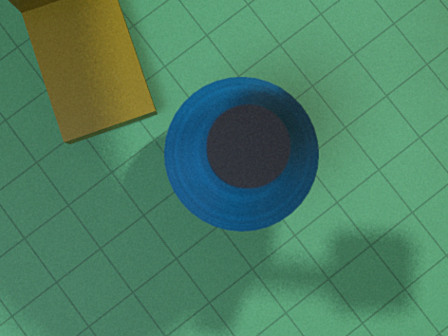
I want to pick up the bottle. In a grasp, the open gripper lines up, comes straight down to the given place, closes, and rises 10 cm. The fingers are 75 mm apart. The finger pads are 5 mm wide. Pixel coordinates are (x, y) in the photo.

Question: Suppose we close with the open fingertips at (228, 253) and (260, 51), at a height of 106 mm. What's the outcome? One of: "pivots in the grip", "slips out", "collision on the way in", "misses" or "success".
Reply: success
